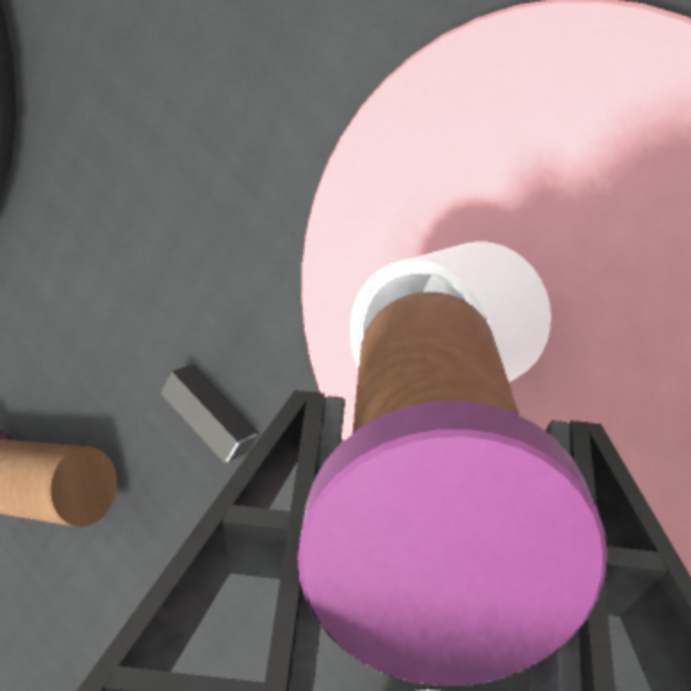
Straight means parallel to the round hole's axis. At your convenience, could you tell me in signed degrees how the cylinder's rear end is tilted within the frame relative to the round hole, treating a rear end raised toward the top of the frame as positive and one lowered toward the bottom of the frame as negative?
-19°

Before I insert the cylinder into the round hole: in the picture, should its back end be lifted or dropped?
Lifted

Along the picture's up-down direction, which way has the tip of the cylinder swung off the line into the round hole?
Upward

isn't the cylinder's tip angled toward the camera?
no

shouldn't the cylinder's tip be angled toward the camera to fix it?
yes

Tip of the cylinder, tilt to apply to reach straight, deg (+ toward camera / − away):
26°

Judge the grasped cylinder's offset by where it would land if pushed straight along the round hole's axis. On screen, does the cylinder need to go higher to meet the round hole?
Yes

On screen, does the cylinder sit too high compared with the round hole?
No

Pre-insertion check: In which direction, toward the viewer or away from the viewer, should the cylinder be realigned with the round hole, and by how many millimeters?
Away from the viewer, 4.1 mm

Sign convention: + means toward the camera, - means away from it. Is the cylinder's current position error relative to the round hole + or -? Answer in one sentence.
The error is +.

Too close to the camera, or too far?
Too close.
